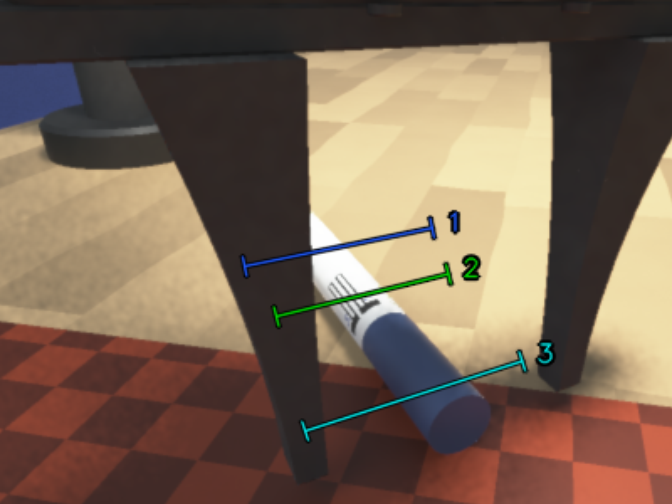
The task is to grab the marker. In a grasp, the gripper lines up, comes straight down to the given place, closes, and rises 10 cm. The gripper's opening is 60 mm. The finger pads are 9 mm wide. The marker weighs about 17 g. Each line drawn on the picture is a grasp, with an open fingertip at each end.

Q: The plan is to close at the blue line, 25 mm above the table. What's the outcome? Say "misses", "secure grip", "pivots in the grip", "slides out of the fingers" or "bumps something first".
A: misses
